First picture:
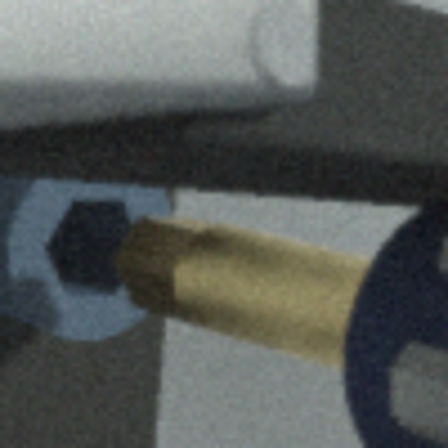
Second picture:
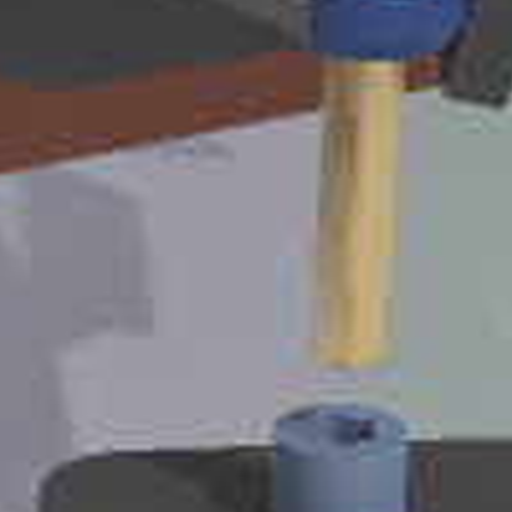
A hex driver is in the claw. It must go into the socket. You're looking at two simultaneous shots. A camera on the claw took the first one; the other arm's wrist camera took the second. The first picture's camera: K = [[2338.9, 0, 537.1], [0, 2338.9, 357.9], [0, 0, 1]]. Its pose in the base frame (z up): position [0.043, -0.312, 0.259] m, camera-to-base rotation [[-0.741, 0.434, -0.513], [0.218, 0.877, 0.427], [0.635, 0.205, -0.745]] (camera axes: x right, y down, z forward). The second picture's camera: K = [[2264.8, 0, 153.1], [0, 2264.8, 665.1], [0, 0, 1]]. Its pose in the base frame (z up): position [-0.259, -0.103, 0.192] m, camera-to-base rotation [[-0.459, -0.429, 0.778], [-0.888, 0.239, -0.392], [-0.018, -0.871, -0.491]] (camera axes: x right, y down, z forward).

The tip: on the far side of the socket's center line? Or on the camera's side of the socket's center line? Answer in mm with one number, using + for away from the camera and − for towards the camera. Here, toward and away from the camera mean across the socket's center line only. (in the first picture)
0
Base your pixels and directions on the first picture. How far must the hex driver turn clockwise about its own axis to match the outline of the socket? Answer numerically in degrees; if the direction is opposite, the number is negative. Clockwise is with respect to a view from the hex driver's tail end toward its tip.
0
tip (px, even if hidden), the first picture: [154, 260]
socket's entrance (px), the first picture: [94, 247]
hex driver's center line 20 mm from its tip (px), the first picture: [291, 297]
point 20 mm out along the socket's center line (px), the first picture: [215, 289]
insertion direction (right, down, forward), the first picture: [-0.64, -0.20, 0.74]
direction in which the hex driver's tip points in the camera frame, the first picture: [-0.66, -0.18, 0.73]
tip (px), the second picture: [346, 357]
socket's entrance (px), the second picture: [339, 430]
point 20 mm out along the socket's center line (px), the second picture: [343, 276]
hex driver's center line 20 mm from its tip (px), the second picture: [356, 200]
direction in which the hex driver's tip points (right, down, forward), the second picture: [-0.01, 0.86, 0.52]
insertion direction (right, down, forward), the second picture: [0.02, 0.87, 0.49]
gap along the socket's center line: 10 mm
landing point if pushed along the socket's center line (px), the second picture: [344, 431]
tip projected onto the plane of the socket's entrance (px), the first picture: [97, 241]
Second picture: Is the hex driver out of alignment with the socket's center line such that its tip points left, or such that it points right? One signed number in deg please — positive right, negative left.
-2
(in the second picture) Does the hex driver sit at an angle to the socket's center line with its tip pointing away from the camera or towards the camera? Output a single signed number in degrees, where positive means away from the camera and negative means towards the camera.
2
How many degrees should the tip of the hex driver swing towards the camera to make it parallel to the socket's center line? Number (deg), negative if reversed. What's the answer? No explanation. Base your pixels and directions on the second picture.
2
